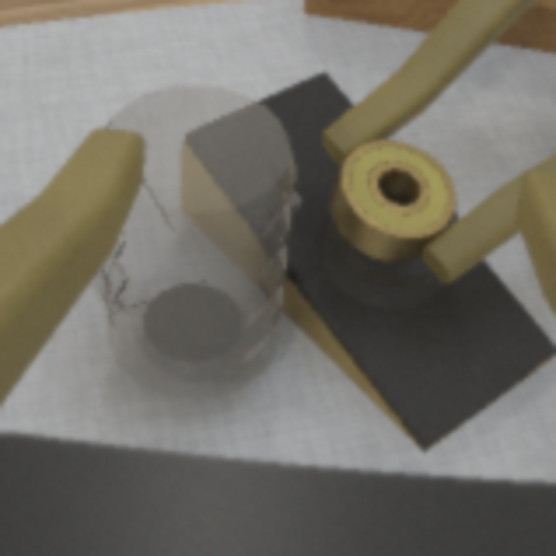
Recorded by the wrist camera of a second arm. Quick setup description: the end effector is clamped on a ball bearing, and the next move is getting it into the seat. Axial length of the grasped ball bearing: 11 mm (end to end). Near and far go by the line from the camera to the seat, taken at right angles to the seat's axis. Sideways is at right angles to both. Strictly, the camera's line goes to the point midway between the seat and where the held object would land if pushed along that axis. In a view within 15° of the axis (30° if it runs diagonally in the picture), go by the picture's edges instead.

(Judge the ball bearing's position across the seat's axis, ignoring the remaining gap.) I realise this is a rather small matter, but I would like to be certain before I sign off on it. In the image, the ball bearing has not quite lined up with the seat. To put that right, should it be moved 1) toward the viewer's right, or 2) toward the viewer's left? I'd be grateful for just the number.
1
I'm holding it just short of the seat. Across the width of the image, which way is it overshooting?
To the left.
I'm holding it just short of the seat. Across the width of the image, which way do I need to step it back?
To the right.
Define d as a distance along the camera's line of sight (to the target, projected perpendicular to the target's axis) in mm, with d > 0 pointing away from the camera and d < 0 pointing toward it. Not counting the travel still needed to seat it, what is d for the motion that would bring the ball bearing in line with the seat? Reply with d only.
4.7
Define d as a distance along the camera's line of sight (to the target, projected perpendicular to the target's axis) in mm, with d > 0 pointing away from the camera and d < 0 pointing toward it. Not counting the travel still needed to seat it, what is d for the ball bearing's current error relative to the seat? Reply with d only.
-4.7
